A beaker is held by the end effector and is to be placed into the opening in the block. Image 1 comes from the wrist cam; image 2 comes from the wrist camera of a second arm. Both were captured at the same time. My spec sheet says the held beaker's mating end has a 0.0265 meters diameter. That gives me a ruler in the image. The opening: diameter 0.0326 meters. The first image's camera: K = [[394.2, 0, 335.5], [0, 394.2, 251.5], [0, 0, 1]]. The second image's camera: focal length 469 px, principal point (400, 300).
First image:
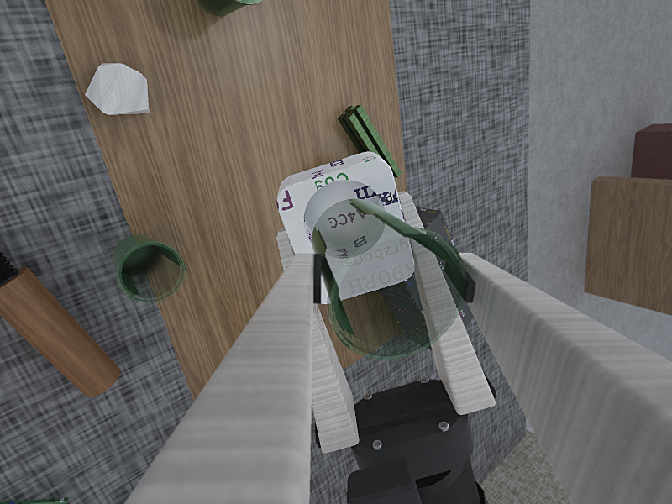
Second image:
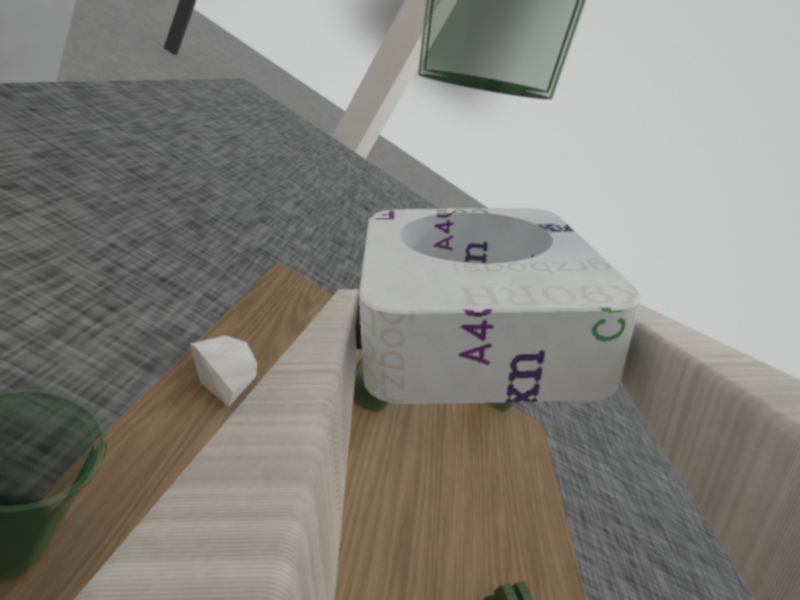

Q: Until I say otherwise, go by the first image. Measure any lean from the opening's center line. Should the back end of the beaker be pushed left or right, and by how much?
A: Left, 9.2°
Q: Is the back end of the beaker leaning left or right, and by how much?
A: Right, 9.2°
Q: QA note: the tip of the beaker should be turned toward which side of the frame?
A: Right
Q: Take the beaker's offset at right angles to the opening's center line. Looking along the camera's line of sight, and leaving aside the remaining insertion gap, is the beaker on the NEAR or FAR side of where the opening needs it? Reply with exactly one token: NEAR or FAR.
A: NEAR
